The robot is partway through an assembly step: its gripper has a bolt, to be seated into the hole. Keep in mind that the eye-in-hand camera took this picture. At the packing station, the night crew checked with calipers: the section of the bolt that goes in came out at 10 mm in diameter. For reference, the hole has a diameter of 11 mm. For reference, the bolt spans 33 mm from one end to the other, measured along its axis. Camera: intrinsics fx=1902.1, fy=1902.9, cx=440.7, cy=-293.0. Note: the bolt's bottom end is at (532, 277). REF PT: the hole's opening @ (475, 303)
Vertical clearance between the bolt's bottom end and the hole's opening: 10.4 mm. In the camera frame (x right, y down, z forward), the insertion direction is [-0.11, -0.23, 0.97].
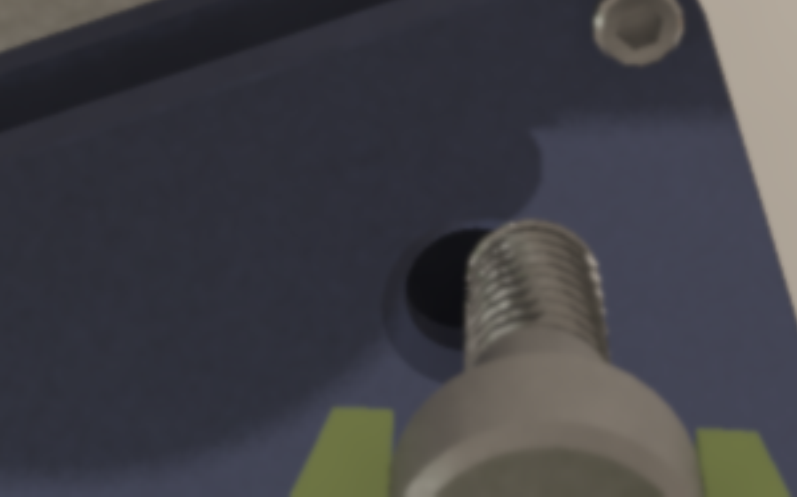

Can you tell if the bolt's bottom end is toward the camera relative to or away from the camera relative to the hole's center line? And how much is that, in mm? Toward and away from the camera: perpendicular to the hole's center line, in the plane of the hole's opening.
Toward, 7 mm

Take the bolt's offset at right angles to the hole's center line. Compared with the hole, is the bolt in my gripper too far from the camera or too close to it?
It's too close to the camera.

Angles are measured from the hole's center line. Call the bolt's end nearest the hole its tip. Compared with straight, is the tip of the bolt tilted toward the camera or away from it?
The tip is tilted 2° away from the camera.

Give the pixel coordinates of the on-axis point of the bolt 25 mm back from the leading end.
(544, 488)

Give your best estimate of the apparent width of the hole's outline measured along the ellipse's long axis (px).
138 px

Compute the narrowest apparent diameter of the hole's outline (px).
122 px

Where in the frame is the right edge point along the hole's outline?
(541, 284)

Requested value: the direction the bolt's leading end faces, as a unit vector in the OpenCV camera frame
[0.02, -0.22, 0.97]

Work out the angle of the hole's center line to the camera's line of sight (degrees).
31 deg

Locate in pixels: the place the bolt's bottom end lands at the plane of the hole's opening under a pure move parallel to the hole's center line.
(512, 209)
